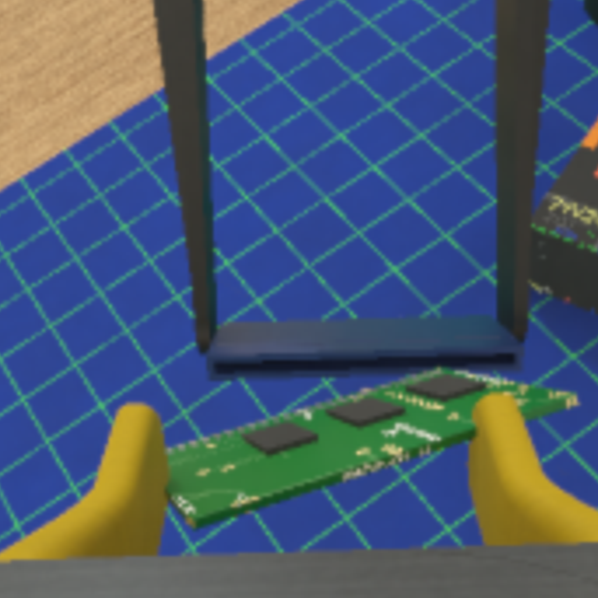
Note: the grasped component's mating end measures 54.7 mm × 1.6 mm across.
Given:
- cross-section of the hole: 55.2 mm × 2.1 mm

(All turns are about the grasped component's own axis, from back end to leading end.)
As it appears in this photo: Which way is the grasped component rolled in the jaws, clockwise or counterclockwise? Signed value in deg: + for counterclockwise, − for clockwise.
11
